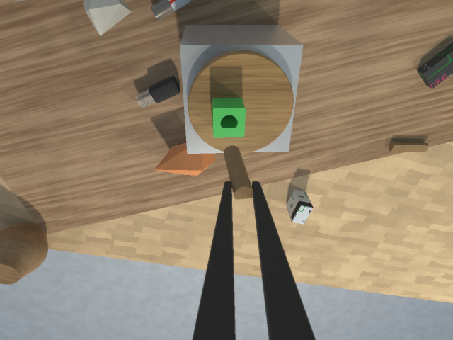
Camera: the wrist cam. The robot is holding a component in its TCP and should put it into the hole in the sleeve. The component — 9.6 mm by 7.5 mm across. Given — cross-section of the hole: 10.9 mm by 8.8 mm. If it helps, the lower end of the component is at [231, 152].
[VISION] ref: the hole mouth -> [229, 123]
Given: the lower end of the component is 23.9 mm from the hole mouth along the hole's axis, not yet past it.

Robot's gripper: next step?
Tilt the component's back end 4.3° left, pivoting on its tip. Shift the component 1 mm right and 7 mm to the near side. Then guide it straight in.
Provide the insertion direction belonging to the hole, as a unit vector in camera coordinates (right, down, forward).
[-0.06, -0.55, 0.83]
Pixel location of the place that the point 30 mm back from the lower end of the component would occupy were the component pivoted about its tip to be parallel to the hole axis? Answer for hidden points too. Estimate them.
[236, 182]
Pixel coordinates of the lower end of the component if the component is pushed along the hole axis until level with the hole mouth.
[228, 134]
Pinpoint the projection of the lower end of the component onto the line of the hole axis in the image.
[231, 141]
